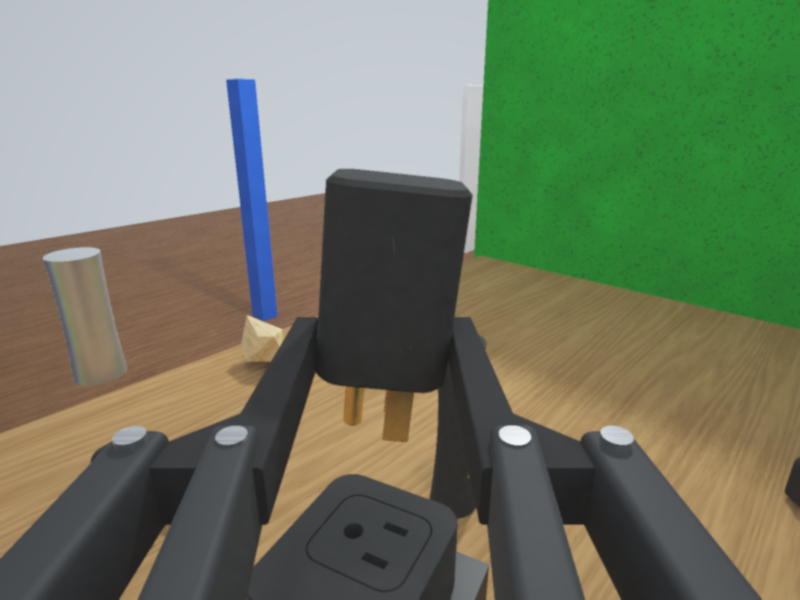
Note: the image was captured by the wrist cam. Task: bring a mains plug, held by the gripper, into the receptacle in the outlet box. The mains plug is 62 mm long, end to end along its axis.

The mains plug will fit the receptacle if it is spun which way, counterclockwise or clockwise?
clockwise
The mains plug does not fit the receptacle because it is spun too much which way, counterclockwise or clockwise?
counterclockwise
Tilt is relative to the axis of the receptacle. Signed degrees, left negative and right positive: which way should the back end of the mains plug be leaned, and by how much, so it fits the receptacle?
-6°
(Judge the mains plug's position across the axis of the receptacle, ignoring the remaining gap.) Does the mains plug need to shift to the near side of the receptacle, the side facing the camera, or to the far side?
far
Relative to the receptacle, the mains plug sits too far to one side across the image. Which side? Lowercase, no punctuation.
right
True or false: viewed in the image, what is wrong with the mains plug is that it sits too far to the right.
True
